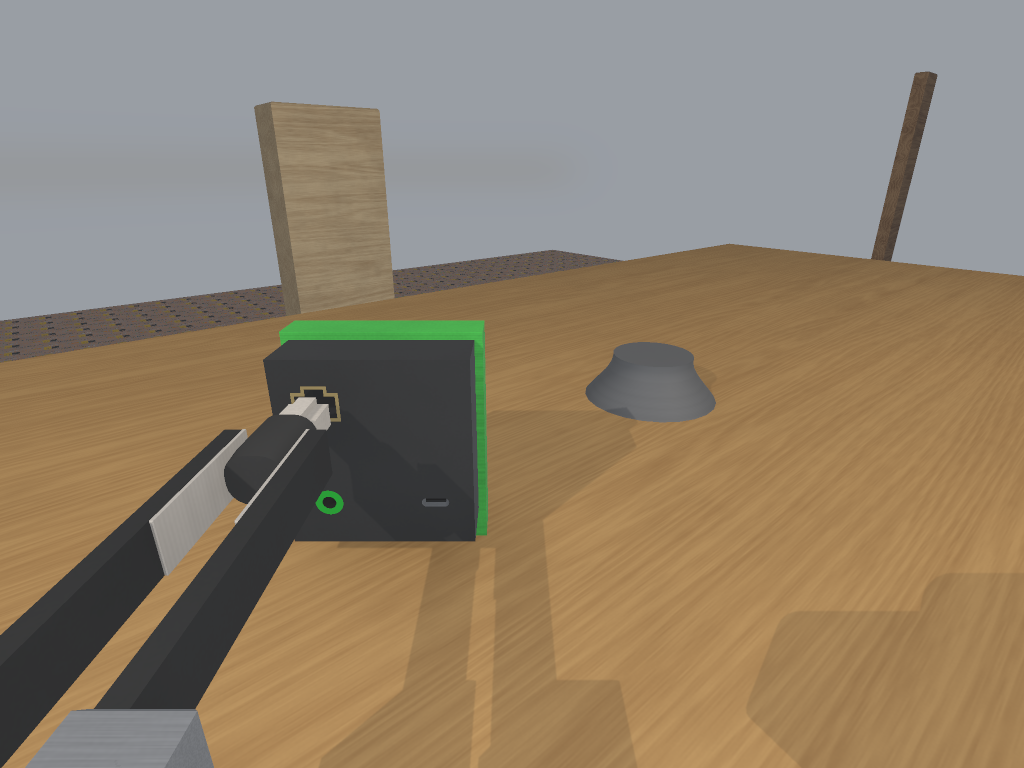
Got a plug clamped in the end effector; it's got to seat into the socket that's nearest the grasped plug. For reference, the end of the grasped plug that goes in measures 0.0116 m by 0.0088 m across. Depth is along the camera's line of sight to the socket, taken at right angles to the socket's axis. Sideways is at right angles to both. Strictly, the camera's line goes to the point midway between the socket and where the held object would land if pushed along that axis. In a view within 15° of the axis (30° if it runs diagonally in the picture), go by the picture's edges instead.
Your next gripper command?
It's lined up and straight, so push it straight in.
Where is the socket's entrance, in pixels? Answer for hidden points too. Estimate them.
[315, 407]
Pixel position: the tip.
[310, 414]
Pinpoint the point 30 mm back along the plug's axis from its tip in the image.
[268, 465]
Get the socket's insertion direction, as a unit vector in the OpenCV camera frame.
[0.00, -0.37, 0.93]
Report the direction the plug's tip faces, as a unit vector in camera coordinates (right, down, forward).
[0.00, -0.36, 0.93]
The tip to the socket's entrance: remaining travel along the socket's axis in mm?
5 mm
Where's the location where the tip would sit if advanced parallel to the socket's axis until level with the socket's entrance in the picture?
[315, 407]
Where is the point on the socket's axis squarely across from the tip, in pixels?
[310, 414]
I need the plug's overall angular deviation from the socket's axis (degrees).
0°
